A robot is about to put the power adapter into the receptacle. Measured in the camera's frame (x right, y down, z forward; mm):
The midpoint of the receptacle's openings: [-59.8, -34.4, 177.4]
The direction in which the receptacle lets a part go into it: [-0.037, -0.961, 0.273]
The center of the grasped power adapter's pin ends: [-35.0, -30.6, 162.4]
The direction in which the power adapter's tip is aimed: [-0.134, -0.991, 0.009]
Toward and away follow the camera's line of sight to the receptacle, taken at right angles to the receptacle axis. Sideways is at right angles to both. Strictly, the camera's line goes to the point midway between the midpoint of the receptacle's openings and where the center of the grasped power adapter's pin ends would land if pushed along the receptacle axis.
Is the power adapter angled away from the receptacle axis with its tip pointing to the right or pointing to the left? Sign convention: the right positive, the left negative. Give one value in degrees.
-10

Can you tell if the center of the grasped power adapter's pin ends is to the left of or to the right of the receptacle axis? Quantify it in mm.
19.8 mm right

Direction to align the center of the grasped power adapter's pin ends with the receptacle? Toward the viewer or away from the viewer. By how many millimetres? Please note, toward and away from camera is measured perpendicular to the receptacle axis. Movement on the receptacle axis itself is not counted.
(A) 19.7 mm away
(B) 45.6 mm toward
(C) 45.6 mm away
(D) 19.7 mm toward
A

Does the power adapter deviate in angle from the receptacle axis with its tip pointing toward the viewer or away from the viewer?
Toward
